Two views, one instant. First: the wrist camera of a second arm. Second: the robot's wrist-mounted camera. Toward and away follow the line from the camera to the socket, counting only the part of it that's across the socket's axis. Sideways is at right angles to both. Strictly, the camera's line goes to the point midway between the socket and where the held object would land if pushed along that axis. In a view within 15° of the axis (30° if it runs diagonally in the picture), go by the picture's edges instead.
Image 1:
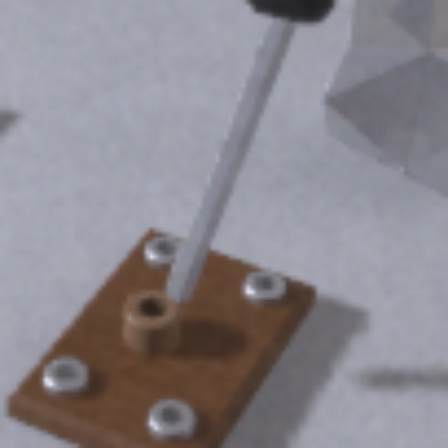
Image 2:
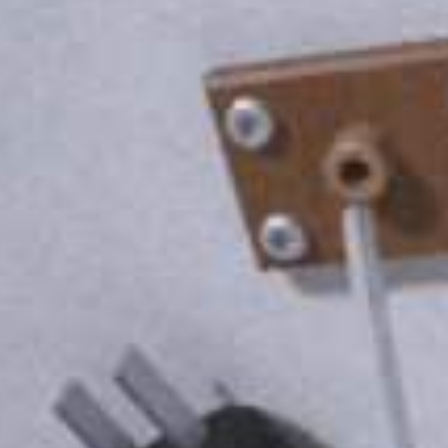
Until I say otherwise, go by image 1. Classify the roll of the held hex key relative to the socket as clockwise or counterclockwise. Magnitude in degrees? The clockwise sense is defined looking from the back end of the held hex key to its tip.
Hard to tell from this view: somewhere between 15° clockwise and 19° counterclockwise. I'd look again from closer, or from another side.
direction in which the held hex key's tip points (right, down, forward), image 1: [-0.30, 0.86, 0.42]
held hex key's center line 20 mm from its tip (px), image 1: (226, 166)
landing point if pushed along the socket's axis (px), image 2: (362, 201)
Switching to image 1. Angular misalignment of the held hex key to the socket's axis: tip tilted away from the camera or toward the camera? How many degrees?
8° toward
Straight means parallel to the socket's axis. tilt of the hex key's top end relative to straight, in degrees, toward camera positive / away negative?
-8°
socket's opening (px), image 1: (152, 307)
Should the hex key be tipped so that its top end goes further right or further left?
left
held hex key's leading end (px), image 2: (357, 216)
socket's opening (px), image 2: (355, 174)
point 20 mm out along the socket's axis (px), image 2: (315, 272)
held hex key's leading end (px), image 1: (176, 295)
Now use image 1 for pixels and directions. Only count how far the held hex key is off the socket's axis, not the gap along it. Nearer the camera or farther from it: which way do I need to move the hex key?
Farther from it.
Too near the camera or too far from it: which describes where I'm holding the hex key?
Too near the camera.
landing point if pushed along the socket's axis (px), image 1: (175, 315)
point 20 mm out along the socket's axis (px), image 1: (155, 186)
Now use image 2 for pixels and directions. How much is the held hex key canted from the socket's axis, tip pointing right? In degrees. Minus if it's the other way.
-18
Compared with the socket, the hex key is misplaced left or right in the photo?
Right
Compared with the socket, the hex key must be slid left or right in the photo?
Left
